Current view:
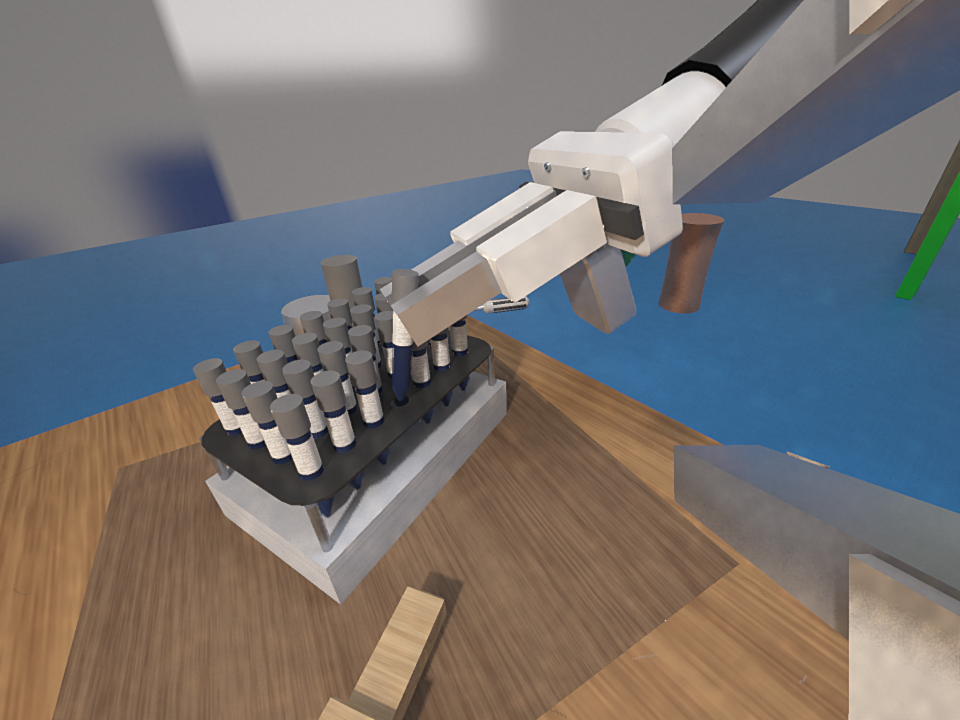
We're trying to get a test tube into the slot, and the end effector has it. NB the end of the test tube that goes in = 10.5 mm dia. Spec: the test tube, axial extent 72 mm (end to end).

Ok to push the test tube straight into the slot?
Not yet. Tilt the test tube's top 10.6 degrees left and 3.2 degrees toward the camera, pivoting on its lower end. Shift the test tube 0.8 mm left and 3.3 mm away from the camera. Then guide it straight in.
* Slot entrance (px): (399, 400)
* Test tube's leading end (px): (400, 399)
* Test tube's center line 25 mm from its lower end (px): (402, 359)
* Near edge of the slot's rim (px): (400, 406)
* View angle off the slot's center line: 53.8 degrees
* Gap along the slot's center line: 2.9 mm
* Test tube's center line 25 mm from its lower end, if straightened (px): (393, 361)
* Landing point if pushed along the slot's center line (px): (401, 403)
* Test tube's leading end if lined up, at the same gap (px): (398, 396)
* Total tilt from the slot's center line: 11.0 degrees
